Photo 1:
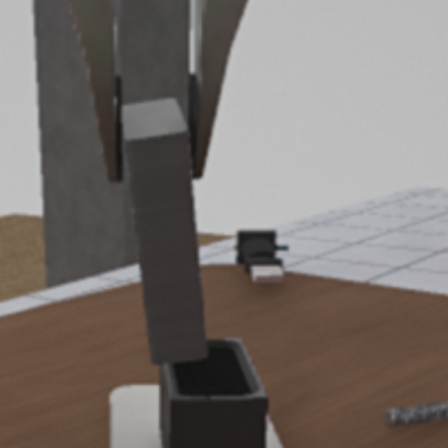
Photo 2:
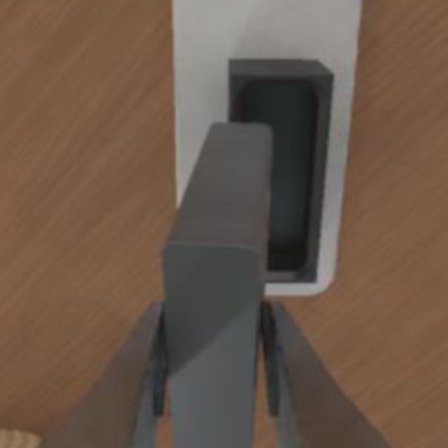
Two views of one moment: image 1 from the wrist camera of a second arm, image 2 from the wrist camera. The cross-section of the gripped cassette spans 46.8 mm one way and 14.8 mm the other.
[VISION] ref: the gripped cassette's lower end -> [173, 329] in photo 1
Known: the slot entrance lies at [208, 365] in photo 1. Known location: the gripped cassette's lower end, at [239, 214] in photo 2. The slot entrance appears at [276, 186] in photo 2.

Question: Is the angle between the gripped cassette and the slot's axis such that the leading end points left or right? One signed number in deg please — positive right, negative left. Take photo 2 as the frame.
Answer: +8
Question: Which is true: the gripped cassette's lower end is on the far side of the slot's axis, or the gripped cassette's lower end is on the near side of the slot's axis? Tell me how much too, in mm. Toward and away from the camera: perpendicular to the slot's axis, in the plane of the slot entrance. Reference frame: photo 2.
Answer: Far side, 1 mm
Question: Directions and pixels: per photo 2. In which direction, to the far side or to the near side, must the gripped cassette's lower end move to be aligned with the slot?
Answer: Near side
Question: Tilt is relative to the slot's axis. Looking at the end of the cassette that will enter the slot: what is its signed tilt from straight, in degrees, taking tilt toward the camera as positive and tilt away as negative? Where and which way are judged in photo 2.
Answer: 5°
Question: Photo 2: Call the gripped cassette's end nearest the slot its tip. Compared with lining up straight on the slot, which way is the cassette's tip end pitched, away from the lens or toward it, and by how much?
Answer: Toward the lens, 5°
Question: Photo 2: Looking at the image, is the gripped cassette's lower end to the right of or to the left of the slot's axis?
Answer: Left
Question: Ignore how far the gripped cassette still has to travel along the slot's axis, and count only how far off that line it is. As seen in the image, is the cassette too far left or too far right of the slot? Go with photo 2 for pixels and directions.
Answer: Too far left
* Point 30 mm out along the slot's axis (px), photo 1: [211, 257]
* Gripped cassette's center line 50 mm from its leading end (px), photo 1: [153, 138]
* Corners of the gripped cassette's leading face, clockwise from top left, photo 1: [143, 304], [193, 297], [208, 358], [151, 366]
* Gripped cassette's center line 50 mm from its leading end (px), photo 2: [214, 346]
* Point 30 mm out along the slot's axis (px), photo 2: [289, 231]
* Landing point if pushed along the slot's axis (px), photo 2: [237, 198]
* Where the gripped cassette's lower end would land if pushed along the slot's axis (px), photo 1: [173, 370]
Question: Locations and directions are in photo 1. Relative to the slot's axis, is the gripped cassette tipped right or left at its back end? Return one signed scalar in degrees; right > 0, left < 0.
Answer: -6
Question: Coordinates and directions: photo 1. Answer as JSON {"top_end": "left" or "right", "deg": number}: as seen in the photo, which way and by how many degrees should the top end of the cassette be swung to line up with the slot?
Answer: {"top_end": "right", "deg": 6}
